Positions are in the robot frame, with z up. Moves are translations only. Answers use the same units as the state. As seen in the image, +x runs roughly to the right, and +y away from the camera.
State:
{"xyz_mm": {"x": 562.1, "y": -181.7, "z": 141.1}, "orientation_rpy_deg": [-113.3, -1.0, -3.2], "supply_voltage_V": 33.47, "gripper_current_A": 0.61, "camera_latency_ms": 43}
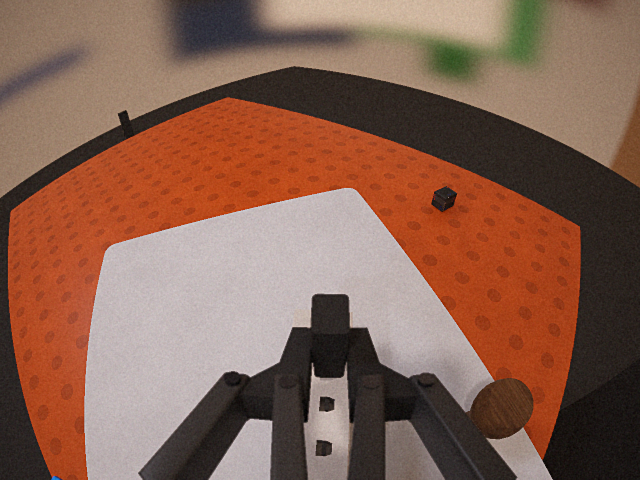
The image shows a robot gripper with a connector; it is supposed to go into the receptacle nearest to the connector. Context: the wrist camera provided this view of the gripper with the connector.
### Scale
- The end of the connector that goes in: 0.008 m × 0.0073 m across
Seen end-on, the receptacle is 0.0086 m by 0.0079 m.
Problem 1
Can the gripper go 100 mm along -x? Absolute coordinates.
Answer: {"x": 462.1, "y": -181.7, "z": 141.1}
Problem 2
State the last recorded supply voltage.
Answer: 33.47 V
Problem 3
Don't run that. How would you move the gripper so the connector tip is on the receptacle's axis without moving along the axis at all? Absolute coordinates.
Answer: {"x": 561.6, "y": -186.0, "z": 141.1}
